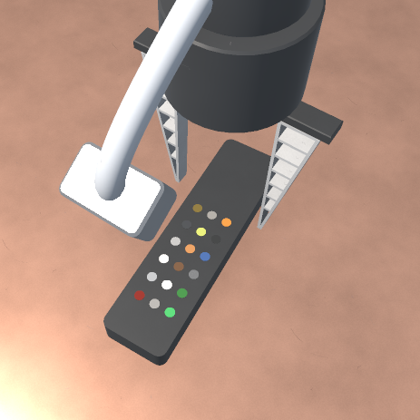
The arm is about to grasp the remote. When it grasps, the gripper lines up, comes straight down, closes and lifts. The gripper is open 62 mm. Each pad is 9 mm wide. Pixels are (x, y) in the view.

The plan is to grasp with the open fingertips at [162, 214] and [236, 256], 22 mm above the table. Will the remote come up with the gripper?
No
